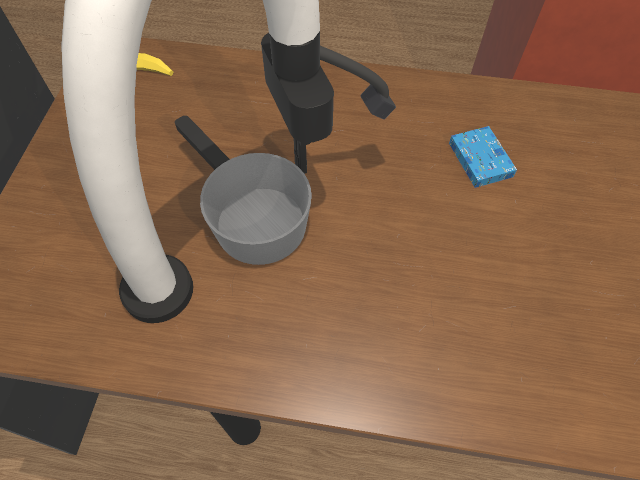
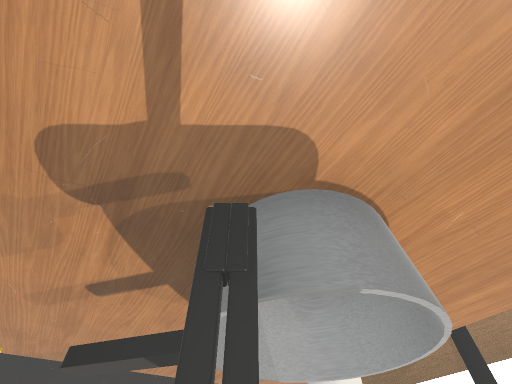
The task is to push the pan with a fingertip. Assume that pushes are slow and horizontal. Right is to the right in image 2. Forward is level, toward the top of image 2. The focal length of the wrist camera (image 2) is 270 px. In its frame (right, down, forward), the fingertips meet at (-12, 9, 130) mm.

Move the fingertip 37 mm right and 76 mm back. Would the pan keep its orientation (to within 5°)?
Yes.

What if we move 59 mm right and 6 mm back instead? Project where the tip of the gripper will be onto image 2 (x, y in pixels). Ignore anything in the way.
(351, 219)

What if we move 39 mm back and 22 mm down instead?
(237, 228)

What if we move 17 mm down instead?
(233, 188)

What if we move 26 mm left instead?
(177, 211)

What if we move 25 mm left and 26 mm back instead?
(188, 245)
